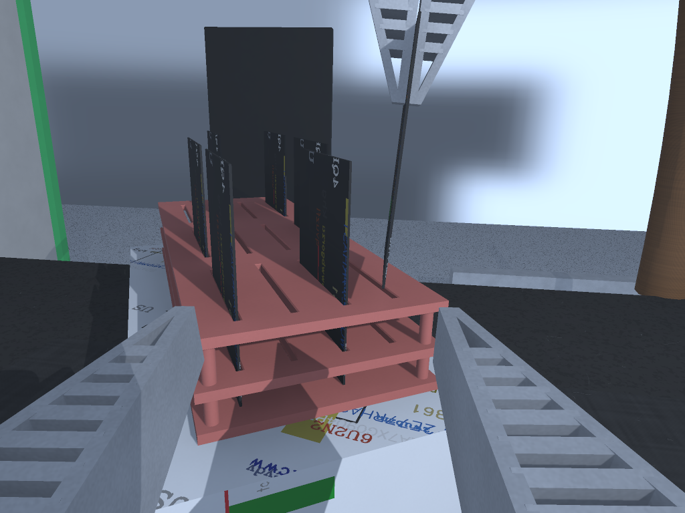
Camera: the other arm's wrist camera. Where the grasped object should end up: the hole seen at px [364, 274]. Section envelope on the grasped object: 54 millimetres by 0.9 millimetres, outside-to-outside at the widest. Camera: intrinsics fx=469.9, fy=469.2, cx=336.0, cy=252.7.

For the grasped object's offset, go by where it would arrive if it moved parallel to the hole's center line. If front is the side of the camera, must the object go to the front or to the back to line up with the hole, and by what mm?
To the back, 16 mm.
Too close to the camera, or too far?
Too close.
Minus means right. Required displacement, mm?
8 mm
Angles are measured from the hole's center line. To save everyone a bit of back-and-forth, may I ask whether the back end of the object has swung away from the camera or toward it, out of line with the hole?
Away
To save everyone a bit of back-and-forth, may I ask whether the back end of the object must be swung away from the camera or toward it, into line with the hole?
Toward
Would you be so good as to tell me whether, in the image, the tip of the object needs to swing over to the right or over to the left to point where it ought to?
It needs to swing 4° over to the right.
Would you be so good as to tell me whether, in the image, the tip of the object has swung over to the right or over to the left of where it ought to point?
It has swung 4° over to the left.
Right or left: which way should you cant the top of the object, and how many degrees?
Left, 4 degrees
